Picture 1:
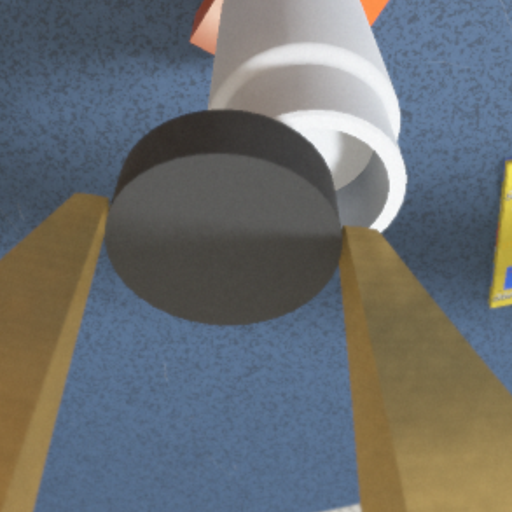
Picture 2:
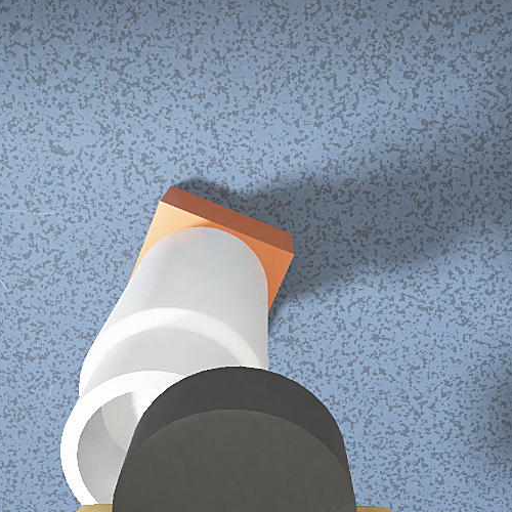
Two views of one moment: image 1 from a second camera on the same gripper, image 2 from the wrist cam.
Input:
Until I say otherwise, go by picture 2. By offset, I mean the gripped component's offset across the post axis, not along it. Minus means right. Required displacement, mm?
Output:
14.7 mm
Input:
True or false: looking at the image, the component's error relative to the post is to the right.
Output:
True
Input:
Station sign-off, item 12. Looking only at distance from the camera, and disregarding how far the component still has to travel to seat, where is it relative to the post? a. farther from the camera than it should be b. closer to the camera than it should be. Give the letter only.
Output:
b
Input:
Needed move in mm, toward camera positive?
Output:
-3.9 mm
